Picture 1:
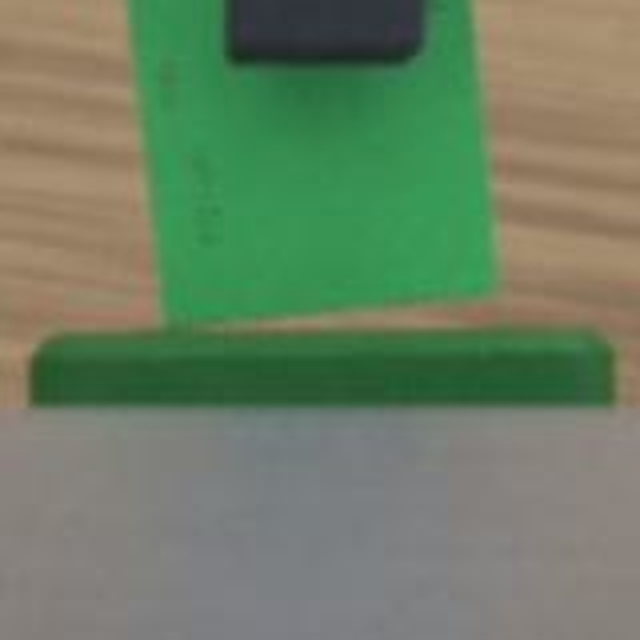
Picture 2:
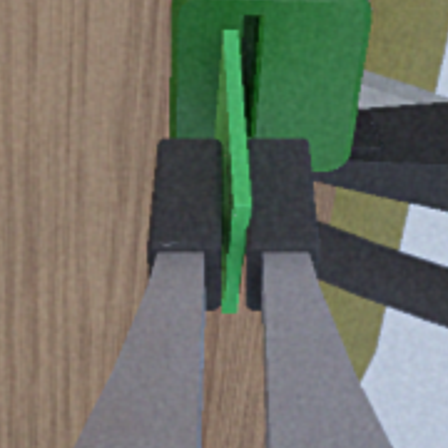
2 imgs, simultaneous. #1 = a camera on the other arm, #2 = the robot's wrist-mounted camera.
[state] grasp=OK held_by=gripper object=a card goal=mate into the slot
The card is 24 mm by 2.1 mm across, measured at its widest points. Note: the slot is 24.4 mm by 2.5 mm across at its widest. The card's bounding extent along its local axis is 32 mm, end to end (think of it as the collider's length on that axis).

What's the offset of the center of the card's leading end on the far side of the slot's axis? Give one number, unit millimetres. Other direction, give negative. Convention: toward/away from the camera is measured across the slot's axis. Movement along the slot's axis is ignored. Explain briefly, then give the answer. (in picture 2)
Picture 2: leading end at [225, 86], slot at [247, 81]
Picture 1: leading end at [331, 310], slot at [335, 330]
Let g be the gap along the axis, d the offset away from picture 2's camera, and s the offset to the right in picture 2
s ≈ -3.5 mm
In picture 2 it looks 0.7 mm out along the axis: 0.63 g + 0.78 d + 0.02 s = 0.7
In picture 1 it looks 1.4 mm out along the axis: 1.0 g - 0.01 s = 1.4
Solving: g = 1.4 mm, d = -0.1 mm
Answer: -0.1
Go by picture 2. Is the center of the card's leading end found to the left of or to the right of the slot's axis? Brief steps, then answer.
Leading end at [225, 86], slot at [247, 81]
Gap along the axis ≈ 1.3 mm
Pushed straight in, it lands at [225, 81]
Its miss has a component of 22.1 px left
Scale that way ≈ 6.36 px/mm
Offset = 22.1 / 6.36 = 3.5 mm
Answer: Left
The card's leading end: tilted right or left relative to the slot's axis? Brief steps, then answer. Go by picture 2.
Leading end at [225, 86]
30 mm back along its center line: [234, 250]
If it were straight, that would be at [223, 235]
The difference has a component of 11.2 px right
At about 7.76 px/mm, that's 11.2 / 7.76 = 1.4 mm
Its rear end leans asin(1.4 / 30) = 3° that way, so its leading end points left
Answer: Left
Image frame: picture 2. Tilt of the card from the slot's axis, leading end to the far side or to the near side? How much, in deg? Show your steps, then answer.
If it were straight, the card would be seen about 39° from end-on
It's seen about 45° from end-on
Its rear end leans 45 - 39 = 6° to the far side, so its leading end points to the near side
Answer: Near side, 6°
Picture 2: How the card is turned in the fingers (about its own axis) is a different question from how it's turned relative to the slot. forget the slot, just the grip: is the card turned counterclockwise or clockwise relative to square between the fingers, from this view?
clockwise
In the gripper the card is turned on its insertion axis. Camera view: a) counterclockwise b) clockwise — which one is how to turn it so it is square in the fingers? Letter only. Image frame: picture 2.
a
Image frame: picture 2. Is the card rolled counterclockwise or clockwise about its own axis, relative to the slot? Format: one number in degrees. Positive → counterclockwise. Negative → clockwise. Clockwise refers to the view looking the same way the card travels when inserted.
-1
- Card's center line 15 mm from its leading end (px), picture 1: [308, 99]
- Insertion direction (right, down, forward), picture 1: [0.01, 1.00, 0.07]
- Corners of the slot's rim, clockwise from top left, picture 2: [243, 17], [260, 18], [250, 139], [235, 139]
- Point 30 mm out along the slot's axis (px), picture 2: [250, 228]
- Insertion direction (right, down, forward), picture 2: [0.00, -0.56, 0.83]
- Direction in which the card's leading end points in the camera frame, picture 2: [-0.05, -0.64, 0.77]
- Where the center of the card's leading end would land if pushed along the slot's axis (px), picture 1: [331, 329]
